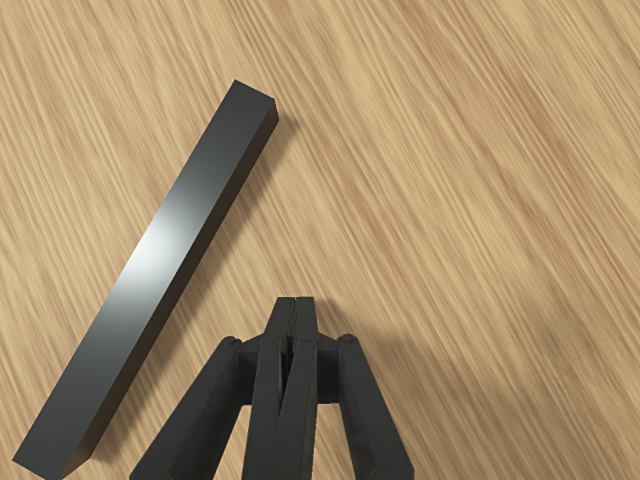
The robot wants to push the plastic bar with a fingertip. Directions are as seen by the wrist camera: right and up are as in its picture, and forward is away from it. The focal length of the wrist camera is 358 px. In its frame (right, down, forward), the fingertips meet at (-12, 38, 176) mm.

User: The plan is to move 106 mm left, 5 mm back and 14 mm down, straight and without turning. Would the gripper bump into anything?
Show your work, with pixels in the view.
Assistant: Path of the gripper's tip: (296, 317) to (73, 349)
Height above the table: 15 mm to 17 mm
After 59 mm, a finger hits the plastic bar at (154, 315).
Answer: Yes.
